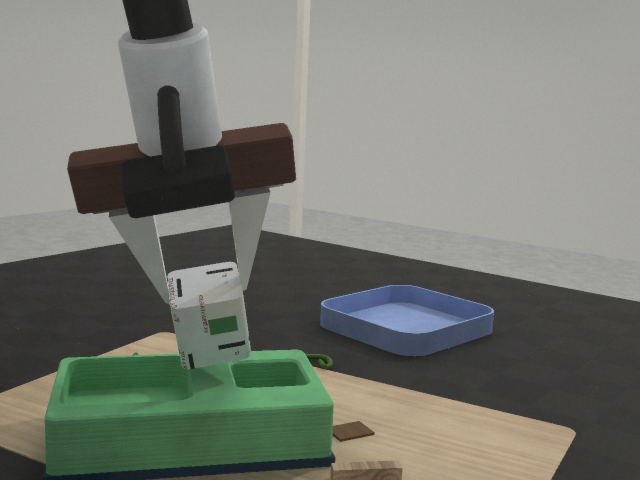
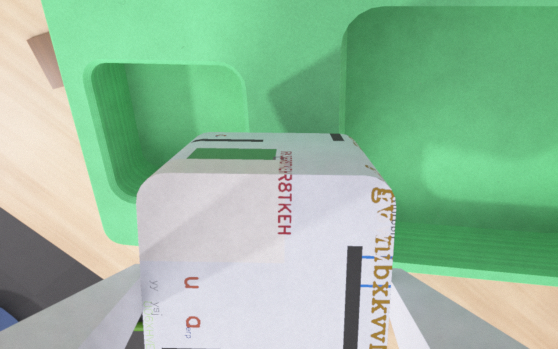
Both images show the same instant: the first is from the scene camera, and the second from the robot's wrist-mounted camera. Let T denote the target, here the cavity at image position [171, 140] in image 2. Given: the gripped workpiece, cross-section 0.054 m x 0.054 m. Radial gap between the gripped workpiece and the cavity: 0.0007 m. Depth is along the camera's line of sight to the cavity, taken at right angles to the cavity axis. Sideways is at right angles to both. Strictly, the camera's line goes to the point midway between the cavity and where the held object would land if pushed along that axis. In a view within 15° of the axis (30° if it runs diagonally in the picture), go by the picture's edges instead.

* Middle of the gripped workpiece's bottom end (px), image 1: (214, 343)
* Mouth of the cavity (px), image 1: (268, 372)
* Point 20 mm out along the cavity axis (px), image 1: (269, 348)
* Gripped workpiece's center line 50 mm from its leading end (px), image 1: (205, 291)
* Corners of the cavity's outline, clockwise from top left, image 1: (229, 361), (296, 359), (309, 384), (237, 387)
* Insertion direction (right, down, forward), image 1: [-0.04, 0.98, 0.19]
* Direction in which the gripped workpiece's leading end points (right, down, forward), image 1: [0.06, 0.87, 0.50]
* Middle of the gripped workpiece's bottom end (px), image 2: (274, 214)
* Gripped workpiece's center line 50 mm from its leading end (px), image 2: (266, 282)
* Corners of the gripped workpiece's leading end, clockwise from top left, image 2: (188, 131), (360, 133), (353, 292), (194, 289)
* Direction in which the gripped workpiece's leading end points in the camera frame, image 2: [0.02, -0.23, 0.97]
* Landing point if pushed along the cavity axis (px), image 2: (285, 181)
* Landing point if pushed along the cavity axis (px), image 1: (213, 368)
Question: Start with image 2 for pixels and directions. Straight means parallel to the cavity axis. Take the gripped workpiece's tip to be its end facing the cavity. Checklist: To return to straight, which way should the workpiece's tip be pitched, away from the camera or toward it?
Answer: The tip should be pitched 20° toward the camera.
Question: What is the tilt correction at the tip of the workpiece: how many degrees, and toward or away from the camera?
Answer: 20° toward the camera
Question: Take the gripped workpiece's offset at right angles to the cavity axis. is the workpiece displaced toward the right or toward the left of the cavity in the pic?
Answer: toward the right
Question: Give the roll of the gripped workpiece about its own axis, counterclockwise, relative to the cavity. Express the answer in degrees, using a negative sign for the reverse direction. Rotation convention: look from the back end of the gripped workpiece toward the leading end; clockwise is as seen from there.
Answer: -1
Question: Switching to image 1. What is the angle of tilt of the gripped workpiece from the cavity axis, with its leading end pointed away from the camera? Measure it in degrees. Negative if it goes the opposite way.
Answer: +18
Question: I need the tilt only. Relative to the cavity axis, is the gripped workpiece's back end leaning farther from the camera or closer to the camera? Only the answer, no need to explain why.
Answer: Closer
